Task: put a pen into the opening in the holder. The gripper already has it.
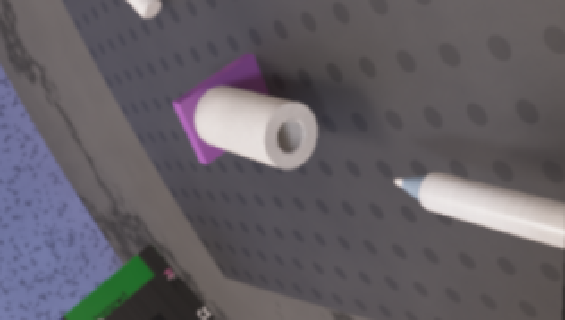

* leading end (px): [396, 181]
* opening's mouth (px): [291, 136]
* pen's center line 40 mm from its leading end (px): [531, 216]
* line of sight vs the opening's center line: 38 degrees
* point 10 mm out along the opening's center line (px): [313, 142]
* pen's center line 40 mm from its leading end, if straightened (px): [534, 221]
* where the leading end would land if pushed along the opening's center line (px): [284, 147]
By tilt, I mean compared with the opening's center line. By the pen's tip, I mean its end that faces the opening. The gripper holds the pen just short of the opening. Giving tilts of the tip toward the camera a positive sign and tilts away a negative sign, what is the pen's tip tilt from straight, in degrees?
-2°
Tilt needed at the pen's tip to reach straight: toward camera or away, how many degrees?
Toward, 2°
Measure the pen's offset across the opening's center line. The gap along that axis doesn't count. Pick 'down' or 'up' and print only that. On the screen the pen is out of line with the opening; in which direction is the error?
down
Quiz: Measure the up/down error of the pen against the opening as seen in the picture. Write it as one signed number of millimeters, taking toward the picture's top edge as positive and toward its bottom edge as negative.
-3.5 mm
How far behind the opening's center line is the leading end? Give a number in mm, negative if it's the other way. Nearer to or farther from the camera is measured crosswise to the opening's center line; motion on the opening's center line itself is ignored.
-1.1
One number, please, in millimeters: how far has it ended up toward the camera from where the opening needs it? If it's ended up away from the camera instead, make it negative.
+1.1 mm
